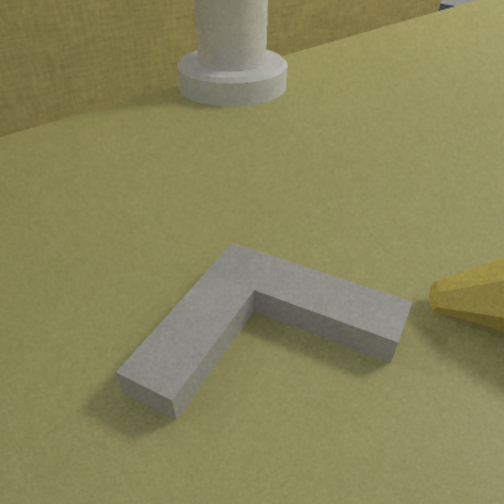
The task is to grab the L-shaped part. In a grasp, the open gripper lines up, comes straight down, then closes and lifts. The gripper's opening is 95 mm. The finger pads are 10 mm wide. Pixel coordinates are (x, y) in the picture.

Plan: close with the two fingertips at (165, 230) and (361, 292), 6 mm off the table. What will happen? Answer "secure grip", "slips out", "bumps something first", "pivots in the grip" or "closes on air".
bumps something first
